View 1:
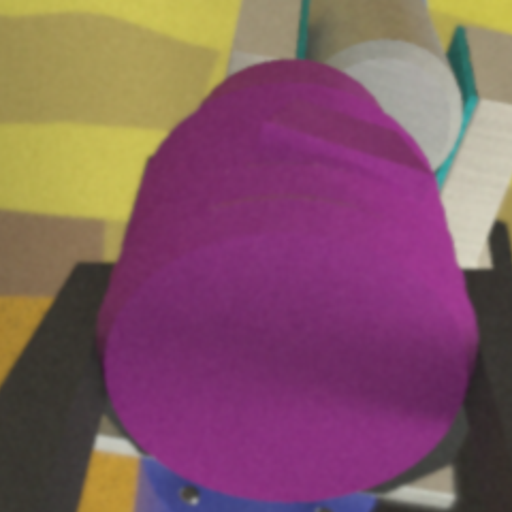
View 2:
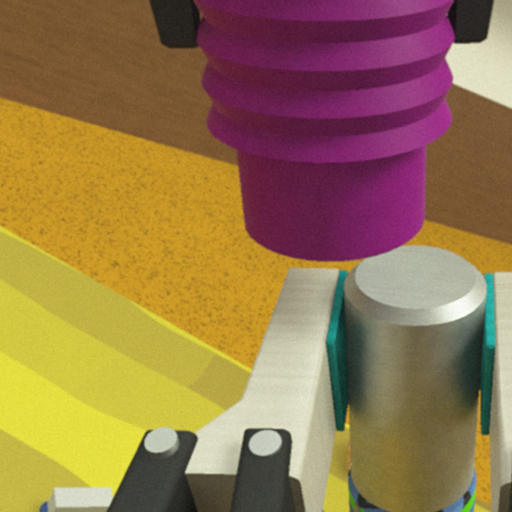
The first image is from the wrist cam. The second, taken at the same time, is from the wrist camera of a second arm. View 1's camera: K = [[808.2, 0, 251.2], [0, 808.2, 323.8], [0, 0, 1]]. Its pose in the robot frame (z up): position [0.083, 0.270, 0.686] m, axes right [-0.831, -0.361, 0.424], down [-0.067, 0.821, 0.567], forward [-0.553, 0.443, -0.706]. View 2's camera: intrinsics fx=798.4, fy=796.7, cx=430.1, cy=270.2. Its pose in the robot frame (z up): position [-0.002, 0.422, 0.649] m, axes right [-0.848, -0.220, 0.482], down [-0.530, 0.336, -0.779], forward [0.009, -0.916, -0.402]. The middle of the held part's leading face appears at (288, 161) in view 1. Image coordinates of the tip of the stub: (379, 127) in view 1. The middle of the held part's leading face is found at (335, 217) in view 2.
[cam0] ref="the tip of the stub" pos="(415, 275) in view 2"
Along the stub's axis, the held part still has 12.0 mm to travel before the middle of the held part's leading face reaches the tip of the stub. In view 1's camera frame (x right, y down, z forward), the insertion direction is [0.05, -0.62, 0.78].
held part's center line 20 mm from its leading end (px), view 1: (287, 237)
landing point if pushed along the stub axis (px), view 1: (289, 125)
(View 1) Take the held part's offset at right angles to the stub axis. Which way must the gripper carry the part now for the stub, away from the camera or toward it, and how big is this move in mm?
Away from the camera, 2 mm.
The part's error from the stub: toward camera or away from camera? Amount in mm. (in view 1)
Toward camera, 2 mm.
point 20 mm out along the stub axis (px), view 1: (391, 192)
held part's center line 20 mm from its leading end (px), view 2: (330, 102)
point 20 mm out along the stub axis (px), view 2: (417, 171)
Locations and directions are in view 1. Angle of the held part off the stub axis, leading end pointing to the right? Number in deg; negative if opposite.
0.0
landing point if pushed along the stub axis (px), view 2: (337, 278)
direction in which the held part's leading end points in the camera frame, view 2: [-0.02, 0.86, 0.52]
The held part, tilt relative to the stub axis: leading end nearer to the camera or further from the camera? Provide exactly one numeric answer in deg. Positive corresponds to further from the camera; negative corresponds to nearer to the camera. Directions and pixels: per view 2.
0.0
